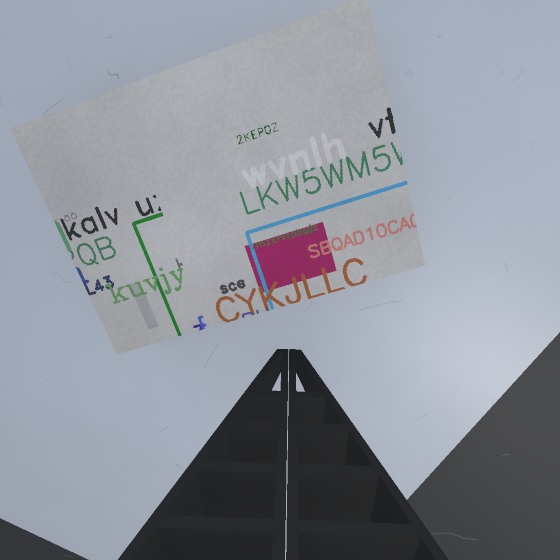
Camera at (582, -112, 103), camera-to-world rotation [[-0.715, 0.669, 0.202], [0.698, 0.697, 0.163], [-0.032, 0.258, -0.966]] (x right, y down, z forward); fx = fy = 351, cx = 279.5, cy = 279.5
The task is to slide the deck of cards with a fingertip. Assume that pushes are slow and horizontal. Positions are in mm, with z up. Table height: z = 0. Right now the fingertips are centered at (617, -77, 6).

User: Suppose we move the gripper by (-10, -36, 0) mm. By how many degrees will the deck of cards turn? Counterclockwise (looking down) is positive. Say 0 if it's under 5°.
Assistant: -15

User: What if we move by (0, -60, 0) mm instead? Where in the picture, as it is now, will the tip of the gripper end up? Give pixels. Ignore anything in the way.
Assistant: (135, 212)

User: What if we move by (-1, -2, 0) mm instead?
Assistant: (288, 352)
